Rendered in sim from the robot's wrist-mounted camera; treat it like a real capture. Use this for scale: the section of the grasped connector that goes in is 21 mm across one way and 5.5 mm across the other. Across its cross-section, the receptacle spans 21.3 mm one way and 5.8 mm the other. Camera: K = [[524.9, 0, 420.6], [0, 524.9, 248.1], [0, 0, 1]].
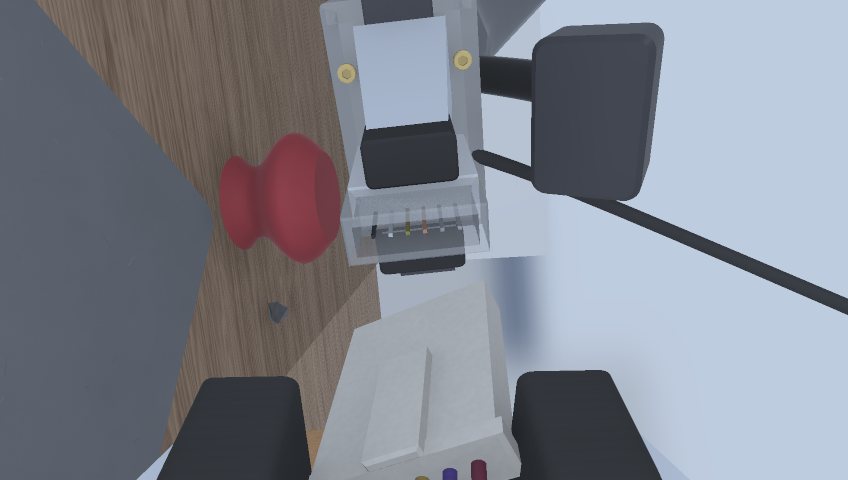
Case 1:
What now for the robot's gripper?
Swing the grasped connector's rear end 5° right, pivoting on its leading end. Twist it 21° clockwise, as seen from its rear end. Shift the grasped connector 0.7 mm left and 5.0 mm towards the camera. Then push it straight in.
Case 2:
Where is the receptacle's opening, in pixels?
(416,236)
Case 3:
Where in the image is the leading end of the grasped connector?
(425,318)
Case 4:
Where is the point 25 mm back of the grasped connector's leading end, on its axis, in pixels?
(411,456)
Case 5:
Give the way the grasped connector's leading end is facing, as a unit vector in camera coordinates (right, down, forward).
[0.07, -0.46, 0.89]
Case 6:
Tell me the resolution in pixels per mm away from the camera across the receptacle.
5.2
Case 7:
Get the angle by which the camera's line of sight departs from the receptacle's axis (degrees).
27°
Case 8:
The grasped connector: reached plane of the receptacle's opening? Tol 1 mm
No
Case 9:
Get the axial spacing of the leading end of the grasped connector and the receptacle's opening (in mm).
16.6 mm
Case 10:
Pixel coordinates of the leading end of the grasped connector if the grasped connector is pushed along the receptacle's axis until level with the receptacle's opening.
(421,261)
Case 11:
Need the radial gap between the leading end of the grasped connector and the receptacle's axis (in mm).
5.0 mm
